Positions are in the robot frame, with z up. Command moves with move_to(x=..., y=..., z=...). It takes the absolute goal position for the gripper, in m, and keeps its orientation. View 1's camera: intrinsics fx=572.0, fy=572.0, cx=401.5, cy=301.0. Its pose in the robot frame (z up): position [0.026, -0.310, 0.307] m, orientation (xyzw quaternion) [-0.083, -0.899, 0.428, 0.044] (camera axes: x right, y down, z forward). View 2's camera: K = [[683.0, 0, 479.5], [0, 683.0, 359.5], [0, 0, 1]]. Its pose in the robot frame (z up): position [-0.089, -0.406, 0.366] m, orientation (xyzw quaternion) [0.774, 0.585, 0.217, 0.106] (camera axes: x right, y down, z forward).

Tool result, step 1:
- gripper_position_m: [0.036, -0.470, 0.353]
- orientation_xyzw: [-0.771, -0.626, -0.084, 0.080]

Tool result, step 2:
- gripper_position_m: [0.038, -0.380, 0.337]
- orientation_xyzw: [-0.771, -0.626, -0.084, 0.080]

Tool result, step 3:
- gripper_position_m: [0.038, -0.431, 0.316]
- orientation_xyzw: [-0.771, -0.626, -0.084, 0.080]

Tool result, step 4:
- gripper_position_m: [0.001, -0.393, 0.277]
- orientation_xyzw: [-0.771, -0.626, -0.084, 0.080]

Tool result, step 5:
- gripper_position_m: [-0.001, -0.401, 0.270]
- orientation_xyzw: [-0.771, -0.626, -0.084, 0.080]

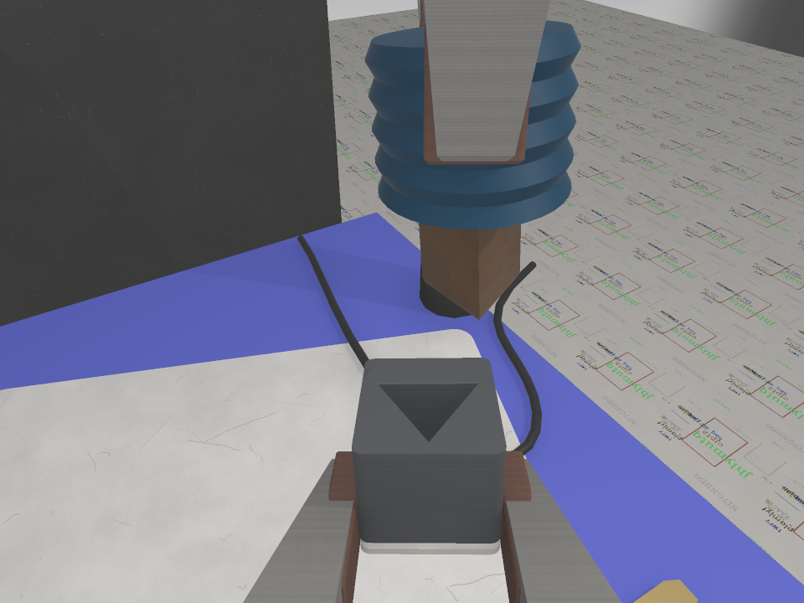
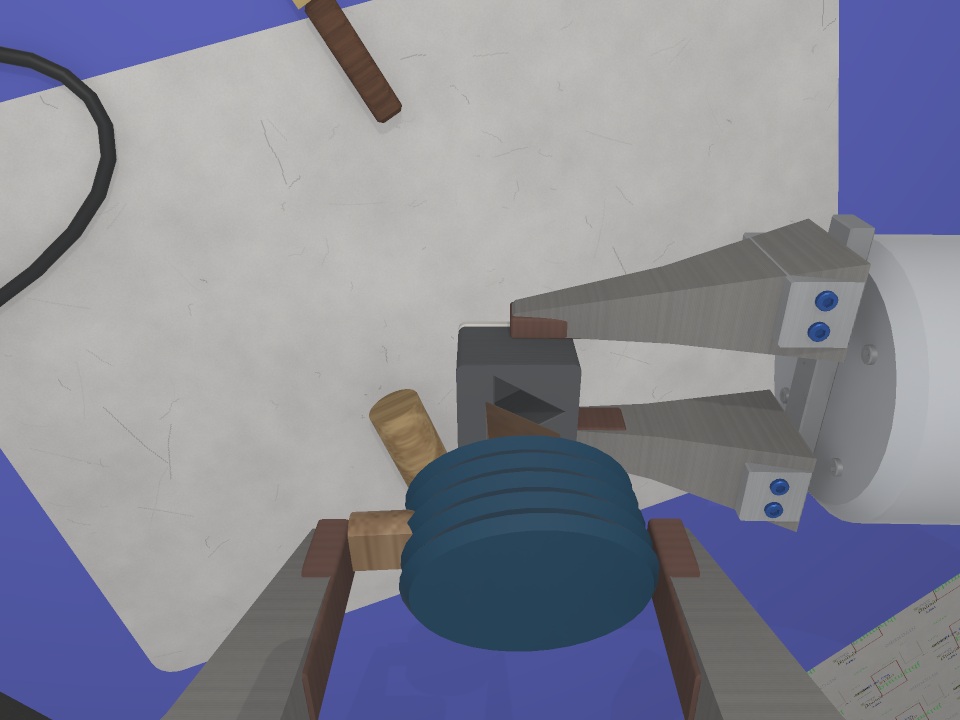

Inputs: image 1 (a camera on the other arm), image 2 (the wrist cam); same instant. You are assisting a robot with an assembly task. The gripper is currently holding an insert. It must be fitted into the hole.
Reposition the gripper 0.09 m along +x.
move_to(x=0.089, y=-0.401, z=0.270)
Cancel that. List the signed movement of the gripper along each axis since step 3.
[-0.039, 0.030, -0.046]
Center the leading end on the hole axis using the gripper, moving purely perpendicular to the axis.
move_to(x=0.008, y=-0.400, z=0.270)
